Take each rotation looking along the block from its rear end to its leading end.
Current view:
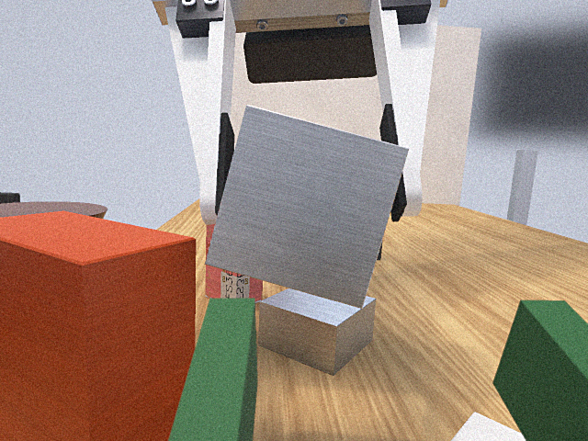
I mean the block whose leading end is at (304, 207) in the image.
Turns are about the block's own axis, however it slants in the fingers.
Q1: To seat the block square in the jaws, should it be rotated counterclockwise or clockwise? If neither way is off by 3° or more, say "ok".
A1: Clockwise
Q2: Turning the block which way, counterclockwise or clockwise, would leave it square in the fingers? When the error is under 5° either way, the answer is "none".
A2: Clockwise
